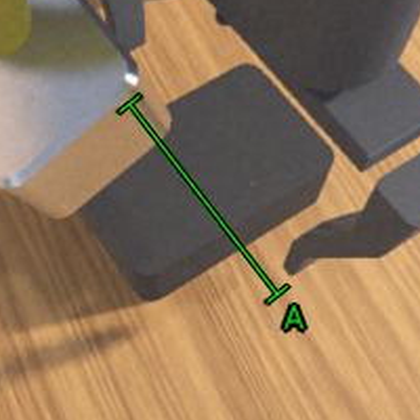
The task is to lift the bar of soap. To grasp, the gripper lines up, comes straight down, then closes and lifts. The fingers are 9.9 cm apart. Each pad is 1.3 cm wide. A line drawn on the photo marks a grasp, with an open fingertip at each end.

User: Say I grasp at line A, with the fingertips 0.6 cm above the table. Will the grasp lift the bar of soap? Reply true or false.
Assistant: true
